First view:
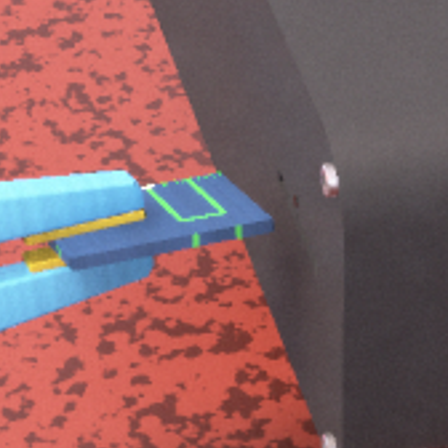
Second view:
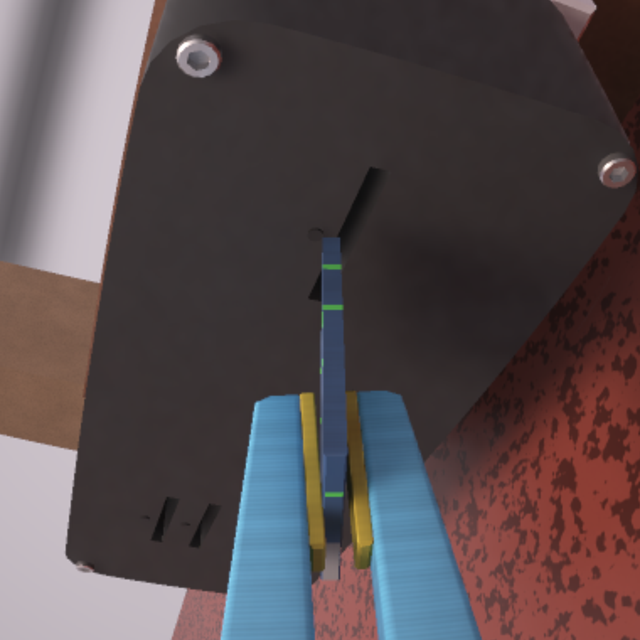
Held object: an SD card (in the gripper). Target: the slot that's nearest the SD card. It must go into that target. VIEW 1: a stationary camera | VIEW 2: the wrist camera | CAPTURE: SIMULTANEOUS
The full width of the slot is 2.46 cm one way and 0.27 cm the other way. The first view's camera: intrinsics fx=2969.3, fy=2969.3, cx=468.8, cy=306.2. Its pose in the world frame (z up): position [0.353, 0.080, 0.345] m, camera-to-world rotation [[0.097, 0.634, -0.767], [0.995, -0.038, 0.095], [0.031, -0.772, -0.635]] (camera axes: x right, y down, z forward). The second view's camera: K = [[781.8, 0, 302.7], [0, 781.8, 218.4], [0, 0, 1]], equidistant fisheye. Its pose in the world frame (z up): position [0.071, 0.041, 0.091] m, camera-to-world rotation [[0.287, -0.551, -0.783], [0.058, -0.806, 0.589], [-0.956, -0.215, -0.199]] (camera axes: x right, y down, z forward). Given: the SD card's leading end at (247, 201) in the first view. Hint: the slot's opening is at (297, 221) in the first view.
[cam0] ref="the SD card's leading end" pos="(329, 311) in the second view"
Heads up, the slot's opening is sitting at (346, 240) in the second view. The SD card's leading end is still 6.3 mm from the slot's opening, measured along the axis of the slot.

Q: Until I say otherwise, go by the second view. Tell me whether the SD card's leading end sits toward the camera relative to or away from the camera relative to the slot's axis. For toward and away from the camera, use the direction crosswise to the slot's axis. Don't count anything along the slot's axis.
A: Away
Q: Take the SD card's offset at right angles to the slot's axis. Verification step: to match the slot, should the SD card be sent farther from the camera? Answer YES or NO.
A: NO
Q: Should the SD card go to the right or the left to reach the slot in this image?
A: The right
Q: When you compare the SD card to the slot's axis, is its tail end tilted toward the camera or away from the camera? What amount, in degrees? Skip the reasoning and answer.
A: Toward, 7°
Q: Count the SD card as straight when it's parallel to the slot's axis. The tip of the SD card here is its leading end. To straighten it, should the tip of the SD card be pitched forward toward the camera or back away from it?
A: The tip should be pitched forward toward the camera.
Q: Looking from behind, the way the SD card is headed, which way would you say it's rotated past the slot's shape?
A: Counterclockwise.
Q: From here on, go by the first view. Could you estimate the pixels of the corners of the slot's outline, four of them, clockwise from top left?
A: (278, 168), (317, 263), (317, 277), (278, 181)
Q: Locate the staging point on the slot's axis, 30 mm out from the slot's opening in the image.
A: (104, 252)
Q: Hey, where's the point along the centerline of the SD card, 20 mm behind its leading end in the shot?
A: (124, 224)
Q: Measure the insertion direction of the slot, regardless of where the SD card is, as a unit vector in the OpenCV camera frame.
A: [0.96, -0.16, 0.24]
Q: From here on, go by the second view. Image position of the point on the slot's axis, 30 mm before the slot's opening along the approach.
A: (356, 446)
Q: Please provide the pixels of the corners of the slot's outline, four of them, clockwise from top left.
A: (370, 166), (391, 171), (326, 302), (307, 298)
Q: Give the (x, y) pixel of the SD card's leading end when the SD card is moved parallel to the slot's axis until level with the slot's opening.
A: (328, 274)
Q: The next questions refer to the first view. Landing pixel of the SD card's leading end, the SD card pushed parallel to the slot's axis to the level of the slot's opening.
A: (287, 194)
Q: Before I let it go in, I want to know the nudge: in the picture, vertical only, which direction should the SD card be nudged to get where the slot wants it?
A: Down
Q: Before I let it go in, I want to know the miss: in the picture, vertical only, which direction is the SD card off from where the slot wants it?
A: Up
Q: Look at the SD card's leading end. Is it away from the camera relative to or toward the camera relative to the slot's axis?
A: Away
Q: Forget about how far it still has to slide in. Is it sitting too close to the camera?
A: No
